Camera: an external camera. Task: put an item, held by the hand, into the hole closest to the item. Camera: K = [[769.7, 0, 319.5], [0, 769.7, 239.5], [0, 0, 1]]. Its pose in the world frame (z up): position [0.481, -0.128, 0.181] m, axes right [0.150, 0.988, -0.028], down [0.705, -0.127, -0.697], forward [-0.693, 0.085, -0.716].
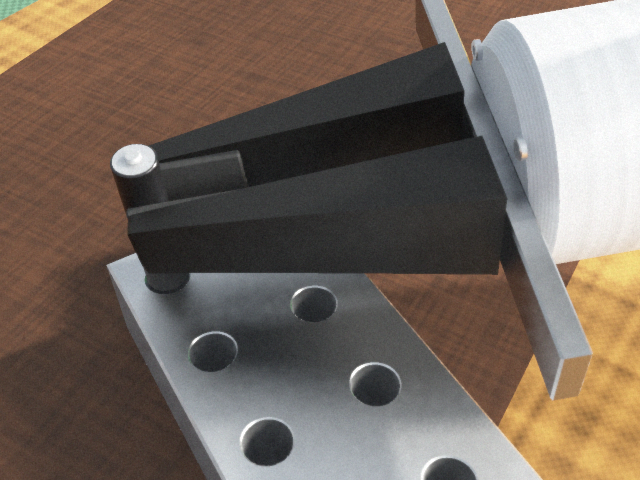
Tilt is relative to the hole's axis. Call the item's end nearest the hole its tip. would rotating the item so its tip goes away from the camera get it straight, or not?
no
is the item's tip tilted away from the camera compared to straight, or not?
yes
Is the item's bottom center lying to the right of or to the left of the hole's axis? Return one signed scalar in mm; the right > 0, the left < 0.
0
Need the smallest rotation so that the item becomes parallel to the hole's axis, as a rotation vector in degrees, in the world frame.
[0, -6, 0]
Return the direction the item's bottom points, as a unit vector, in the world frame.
[-0.11, 0.00, -0.99]
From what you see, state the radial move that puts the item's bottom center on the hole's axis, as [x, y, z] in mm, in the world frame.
[-0.1, 0.0, 0.0]
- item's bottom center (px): (167, 275)
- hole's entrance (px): (167, 276)
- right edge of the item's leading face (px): (185, 270)
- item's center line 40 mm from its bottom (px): (137, 171)
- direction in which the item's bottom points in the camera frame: [0.01, 0.62, 0.79]
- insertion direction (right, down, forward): [0.03, 0.70, 0.72]
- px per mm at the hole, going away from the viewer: 2.7
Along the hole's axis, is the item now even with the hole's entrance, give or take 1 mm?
yes
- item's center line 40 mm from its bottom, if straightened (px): (137, 159)
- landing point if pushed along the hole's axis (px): (167, 277)
